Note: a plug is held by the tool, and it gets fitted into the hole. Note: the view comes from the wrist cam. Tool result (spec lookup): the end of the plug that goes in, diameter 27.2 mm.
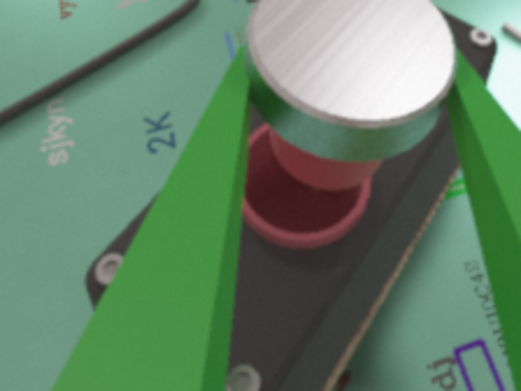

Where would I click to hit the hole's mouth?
(302, 173)
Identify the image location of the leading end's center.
(328, 135)
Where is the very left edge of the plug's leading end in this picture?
(270, 127)
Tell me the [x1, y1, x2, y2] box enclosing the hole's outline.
[240, 119, 363, 233]
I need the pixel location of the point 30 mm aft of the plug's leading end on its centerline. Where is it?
(352, 38)
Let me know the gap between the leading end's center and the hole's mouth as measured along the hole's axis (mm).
18.8 mm
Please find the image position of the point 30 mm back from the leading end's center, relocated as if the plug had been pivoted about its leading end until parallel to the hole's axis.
(337, 39)
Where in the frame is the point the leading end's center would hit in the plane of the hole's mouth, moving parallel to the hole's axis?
(323, 184)
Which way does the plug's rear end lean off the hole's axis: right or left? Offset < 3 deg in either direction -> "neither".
Right
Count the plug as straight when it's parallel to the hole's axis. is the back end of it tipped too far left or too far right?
right
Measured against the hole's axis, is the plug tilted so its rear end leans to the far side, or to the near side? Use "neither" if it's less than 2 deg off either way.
neither
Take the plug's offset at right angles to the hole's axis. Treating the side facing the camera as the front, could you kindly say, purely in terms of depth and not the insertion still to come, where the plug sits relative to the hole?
In front of it
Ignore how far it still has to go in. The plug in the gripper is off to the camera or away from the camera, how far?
To the camera, 2.4 mm.
